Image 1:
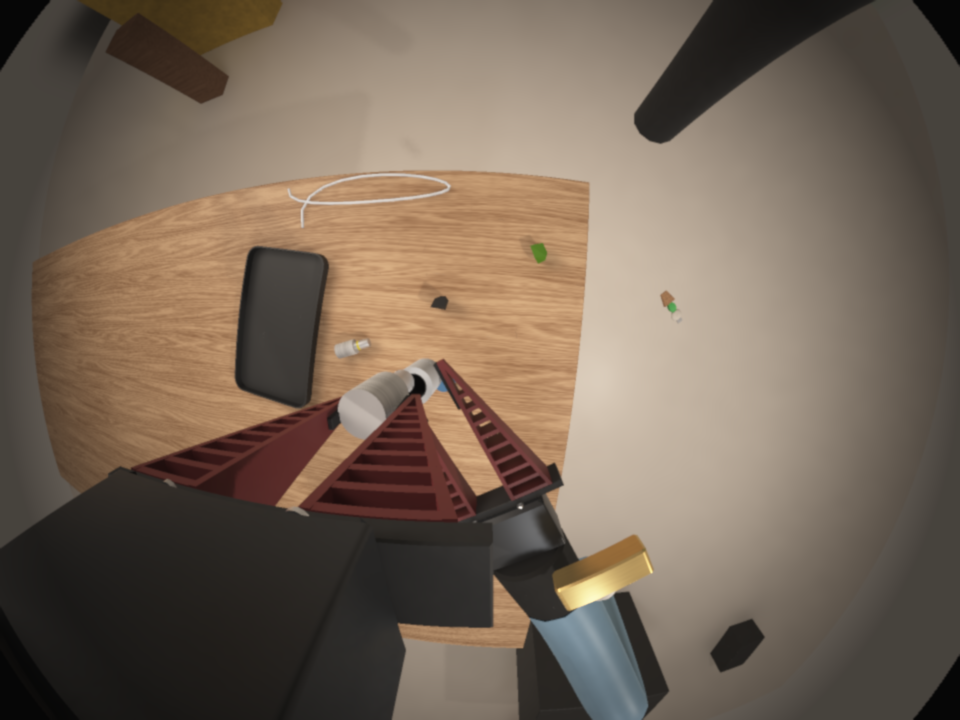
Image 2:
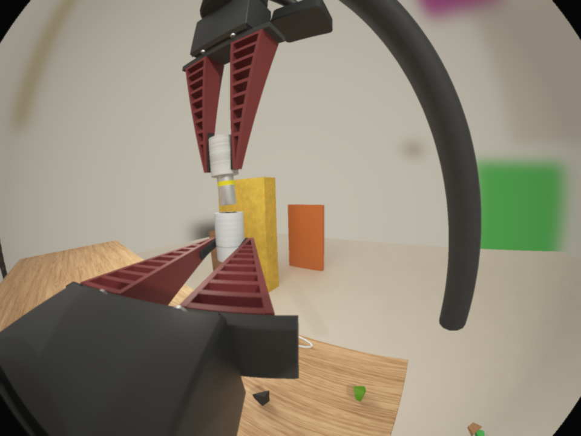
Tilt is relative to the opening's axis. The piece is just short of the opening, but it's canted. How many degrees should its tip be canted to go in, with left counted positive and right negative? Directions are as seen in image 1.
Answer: +4°

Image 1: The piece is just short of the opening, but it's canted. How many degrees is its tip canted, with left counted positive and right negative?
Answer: -4°

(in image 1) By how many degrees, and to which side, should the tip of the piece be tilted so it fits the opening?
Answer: 4° to the left

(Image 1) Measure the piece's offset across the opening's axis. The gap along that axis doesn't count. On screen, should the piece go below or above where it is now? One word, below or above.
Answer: below

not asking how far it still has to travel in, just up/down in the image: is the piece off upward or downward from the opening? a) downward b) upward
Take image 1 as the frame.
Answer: b

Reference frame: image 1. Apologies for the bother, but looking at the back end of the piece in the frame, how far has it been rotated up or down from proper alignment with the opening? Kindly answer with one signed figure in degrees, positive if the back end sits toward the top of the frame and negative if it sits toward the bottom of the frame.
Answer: -3°

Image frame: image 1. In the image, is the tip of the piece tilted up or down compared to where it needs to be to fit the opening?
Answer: up

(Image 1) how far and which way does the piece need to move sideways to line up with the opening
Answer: 4.1 mm right

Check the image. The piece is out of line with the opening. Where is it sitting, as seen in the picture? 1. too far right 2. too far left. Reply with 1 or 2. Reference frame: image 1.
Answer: 2

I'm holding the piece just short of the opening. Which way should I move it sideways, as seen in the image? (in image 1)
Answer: Right.
